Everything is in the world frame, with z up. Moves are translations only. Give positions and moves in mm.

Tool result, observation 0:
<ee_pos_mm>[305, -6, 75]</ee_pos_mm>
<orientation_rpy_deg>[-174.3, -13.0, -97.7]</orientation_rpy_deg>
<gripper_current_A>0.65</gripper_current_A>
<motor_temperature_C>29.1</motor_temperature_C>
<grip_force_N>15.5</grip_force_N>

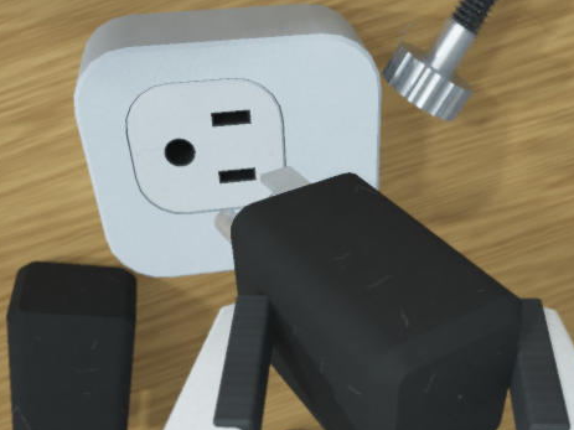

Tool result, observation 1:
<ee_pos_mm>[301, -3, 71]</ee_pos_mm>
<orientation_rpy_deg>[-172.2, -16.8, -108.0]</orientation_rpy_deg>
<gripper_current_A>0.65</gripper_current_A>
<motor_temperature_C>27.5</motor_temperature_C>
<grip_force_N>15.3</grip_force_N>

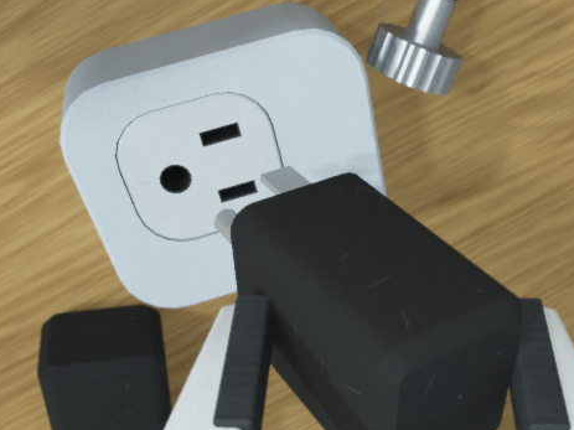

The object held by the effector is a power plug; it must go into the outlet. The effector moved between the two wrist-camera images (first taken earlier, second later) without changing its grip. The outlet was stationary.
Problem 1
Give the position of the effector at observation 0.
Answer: [305, -6, 75]
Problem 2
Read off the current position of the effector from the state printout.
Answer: [301, -3, 71]
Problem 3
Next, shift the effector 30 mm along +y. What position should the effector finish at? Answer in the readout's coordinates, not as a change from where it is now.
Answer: [301, 27, 71]
